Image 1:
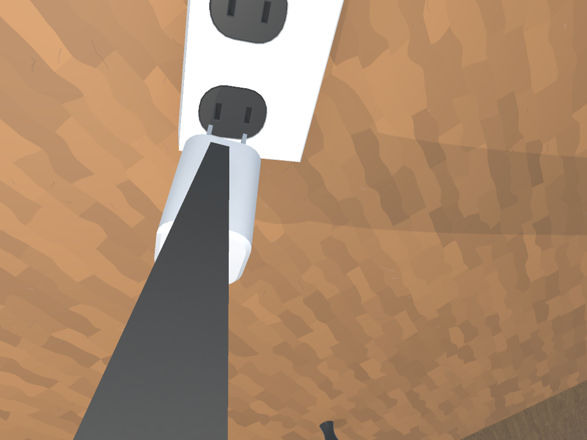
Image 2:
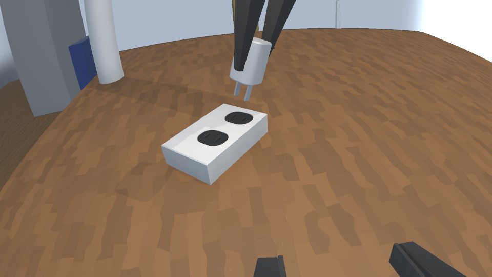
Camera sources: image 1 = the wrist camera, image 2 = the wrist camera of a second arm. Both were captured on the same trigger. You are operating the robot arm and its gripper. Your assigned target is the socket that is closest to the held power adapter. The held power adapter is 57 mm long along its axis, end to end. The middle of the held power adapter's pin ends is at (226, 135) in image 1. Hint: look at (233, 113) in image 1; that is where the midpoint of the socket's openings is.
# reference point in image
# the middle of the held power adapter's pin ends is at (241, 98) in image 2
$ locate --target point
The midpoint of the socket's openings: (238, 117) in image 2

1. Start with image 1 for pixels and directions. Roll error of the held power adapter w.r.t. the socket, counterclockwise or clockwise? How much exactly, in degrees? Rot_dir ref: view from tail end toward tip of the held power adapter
3° clockwise
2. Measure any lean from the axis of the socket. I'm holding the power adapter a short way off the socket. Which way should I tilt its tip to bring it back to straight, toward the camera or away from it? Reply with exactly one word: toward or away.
away
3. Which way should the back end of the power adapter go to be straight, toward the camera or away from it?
Toward the camera, by 8°.
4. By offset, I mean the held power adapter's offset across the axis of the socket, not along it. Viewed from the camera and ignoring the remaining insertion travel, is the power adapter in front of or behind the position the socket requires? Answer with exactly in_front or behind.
in_front
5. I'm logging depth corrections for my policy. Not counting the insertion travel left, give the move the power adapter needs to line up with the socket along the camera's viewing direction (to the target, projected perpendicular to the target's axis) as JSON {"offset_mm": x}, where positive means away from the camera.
{"offset_mm": 2}
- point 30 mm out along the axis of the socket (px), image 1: (243, 147)
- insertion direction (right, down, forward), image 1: [-0.23, -0.60, 0.76]
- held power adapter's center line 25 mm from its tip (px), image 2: (247, 73)
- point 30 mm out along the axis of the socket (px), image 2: (236, 89)
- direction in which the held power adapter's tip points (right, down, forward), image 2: [-0.23, 0.85, 0.47]
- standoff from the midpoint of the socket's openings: 23 mm
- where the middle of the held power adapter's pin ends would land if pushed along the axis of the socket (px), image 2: (242, 119)
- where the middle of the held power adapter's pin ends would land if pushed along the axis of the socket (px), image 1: (221, 111)
